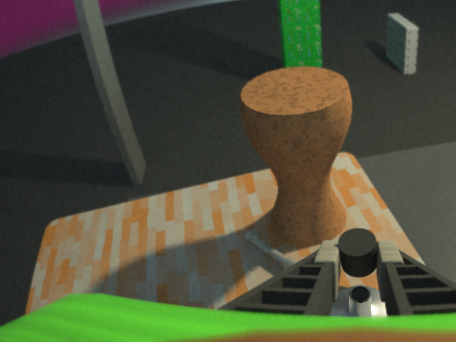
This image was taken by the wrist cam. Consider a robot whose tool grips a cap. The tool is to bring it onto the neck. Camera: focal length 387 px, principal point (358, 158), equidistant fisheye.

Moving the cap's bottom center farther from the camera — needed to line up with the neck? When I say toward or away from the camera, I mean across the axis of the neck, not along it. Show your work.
Bottom at (359, 263), neck at (360, 293)
Gap along the axis ≈ 16.1 mm
Pushed straight on, it lands at (359, 284)
Its miss has a component of 9.3 px farther from the camera
Scale that way ≈ 1.75 px/mm
Offset = 9.3 / 1.75 = 5.3 mm
Answer: No
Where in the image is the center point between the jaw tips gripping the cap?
(358, 257)
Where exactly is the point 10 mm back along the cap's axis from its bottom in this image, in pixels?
(357, 248)
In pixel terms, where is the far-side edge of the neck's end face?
(360, 284)
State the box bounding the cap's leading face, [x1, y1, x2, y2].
[341, 250, 377, 277]
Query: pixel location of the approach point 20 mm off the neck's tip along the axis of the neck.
(360, 268)
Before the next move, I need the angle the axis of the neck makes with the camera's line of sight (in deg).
33°
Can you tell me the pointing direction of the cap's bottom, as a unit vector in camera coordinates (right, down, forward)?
[0.07, 0.82, 0.57]
